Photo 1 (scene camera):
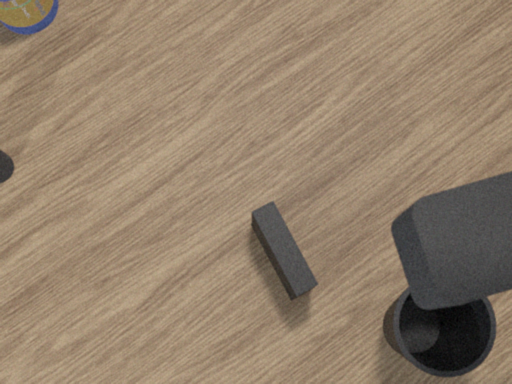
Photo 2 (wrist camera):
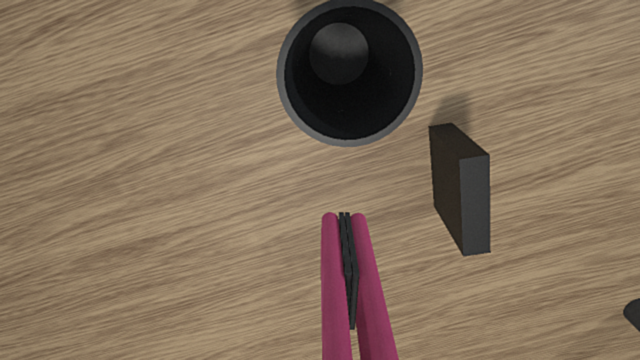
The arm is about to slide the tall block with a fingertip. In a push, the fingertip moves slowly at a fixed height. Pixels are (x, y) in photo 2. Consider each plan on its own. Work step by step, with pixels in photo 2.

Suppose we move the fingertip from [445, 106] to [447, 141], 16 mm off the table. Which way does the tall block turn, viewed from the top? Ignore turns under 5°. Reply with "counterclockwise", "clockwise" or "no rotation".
Center of mass: [457, 184]
The line of the push goes through the center of mass.
That leaves almost no lever to turn it.
Answer: no rotation

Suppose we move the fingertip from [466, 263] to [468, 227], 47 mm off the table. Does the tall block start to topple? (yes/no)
Center of mass: [457, 184]
The push is 47 mm up, and the edge of the base is 33 mm past the center of mass.
Tipping takes table friction over about 0.7, and most tables have less.
Answer: no

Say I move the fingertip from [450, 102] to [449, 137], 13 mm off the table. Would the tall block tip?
Center of mass: [457, 184]
The push is 13 mm up, and the edge of the base is 33 mm past the center of mass.
Tipping takes table friction over about 2.5, and most tables have less.
Answer: No.

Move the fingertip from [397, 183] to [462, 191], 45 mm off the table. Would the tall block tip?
Center of mass: [457, 184]
The push is 45 mm up, and the edge of the base is 10 mm past the center of mass.
Tipping takes table friction over about 0.2, and most tables have more.
Answer: Yes.
